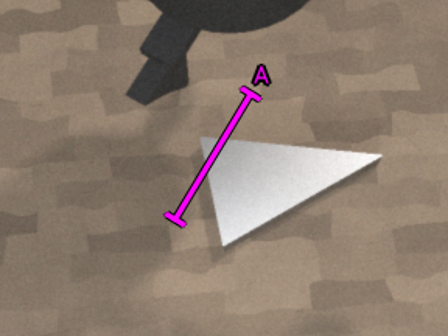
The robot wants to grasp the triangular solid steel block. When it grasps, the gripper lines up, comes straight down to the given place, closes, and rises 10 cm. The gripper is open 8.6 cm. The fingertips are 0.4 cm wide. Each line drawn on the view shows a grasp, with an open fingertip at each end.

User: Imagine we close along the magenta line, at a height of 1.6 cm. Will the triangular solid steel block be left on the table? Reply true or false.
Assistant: true
